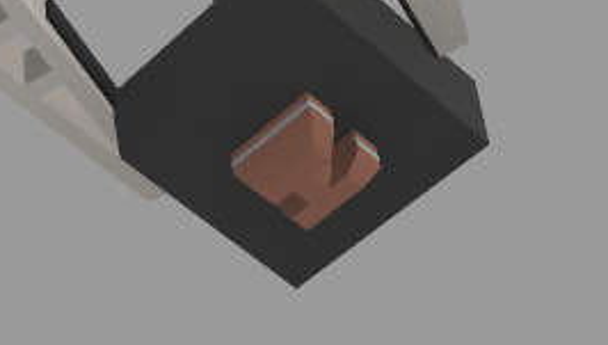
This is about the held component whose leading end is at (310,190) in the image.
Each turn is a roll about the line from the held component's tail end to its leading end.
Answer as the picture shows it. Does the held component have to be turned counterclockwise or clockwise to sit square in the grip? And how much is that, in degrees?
Clockwise, 15°
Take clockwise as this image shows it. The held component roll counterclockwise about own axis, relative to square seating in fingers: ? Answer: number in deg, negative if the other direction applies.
15
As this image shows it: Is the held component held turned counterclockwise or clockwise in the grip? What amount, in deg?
Counterclockwise, 15°
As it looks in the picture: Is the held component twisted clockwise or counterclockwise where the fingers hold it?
Counterclockwise
